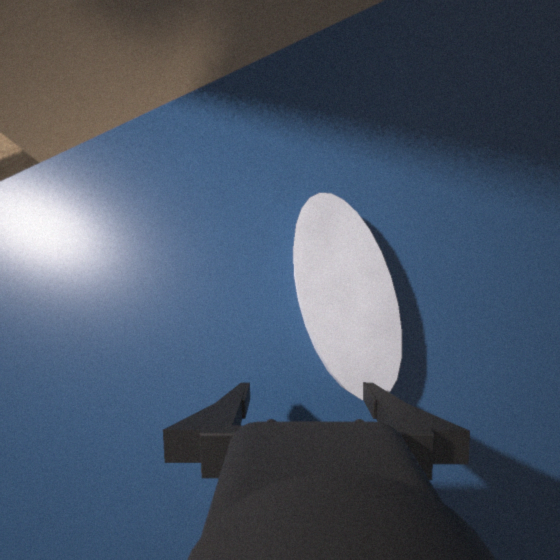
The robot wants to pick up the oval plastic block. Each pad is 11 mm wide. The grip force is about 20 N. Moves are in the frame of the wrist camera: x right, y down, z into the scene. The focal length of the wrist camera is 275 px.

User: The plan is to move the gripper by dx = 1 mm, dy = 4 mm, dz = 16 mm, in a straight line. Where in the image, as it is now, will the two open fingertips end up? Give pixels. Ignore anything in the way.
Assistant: (253, 387) and (355, 387)

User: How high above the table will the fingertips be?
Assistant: 6 mm

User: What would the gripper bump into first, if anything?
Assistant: The oval plastic block

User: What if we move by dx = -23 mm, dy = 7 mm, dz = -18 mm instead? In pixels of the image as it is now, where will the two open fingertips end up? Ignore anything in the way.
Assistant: (202, 419) and (329, 419)

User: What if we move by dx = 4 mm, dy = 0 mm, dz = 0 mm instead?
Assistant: (257, 390) and (370, 390)

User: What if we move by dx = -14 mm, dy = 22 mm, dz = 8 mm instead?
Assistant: (229, 422) and (336, 422)

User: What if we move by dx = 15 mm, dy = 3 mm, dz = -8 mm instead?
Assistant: (275, 402) and (394, 402)

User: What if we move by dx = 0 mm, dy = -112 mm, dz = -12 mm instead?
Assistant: (247, 191) and (369, 189)

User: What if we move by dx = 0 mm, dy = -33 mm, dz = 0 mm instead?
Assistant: (250, 333) and (362, 332)
